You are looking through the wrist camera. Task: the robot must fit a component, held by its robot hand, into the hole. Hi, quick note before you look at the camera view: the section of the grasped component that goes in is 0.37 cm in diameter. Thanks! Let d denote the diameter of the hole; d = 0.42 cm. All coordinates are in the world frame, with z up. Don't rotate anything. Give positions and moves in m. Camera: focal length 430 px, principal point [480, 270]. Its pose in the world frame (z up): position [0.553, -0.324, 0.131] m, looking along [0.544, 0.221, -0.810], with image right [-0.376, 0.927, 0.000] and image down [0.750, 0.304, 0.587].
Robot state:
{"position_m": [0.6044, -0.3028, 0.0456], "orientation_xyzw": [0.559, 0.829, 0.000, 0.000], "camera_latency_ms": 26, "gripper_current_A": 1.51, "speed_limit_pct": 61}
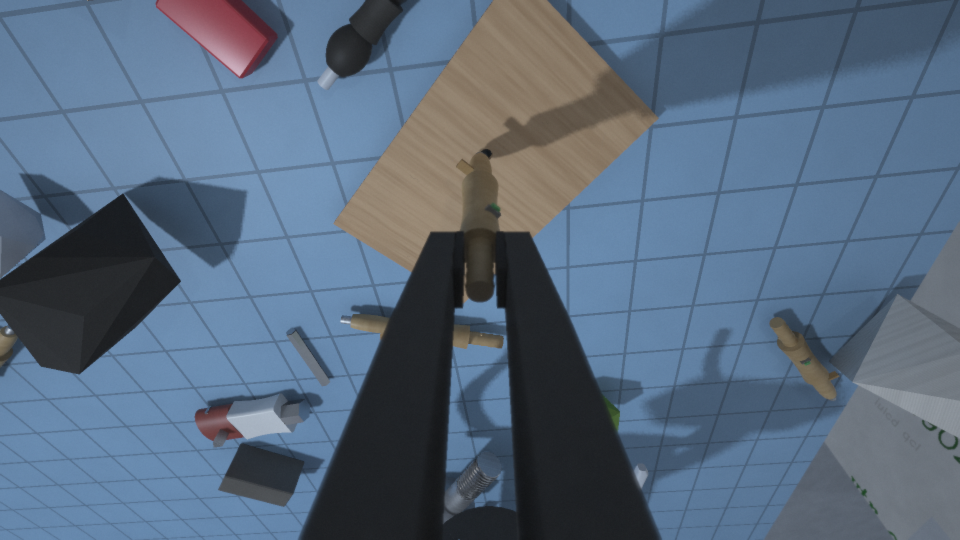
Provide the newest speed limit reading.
61%
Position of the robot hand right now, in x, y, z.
[0.6044, -0.3028, 0.0456]
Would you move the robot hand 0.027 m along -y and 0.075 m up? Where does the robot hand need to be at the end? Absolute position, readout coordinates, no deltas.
[0.6044, -0.3298, 0.1206]
